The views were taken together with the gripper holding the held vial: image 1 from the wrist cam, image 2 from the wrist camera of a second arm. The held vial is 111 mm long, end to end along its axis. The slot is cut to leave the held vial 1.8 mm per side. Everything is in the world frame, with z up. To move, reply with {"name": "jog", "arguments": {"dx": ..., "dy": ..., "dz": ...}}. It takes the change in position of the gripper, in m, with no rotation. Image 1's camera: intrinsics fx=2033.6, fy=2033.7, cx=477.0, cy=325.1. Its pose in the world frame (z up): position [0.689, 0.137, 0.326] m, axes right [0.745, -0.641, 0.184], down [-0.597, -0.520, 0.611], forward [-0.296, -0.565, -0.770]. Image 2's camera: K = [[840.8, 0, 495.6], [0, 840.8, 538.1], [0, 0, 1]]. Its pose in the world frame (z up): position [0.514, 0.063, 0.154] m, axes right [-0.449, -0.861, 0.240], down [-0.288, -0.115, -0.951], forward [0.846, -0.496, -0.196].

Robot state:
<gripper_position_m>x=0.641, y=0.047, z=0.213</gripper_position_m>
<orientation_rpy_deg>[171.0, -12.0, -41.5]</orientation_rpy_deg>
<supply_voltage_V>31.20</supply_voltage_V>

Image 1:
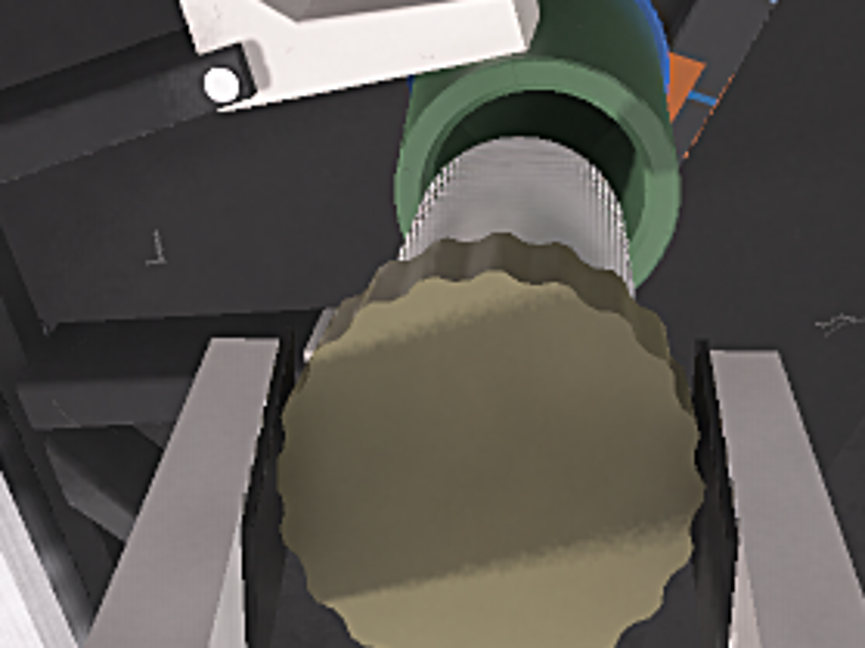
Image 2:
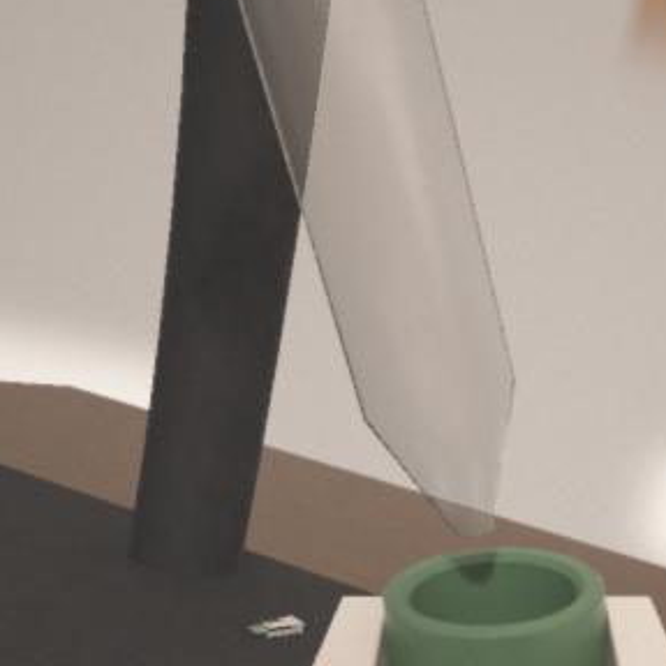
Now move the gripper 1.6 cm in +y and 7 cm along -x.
{"name": "jog", "arguments": {"dx": -0.070, "dy": 0.016, "dz": 0.000}}

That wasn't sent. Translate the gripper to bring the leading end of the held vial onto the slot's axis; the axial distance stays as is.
{"name": "jog", "arguments": {"dx": 0.000, "dy": -0.002, "dz": 0.001}}
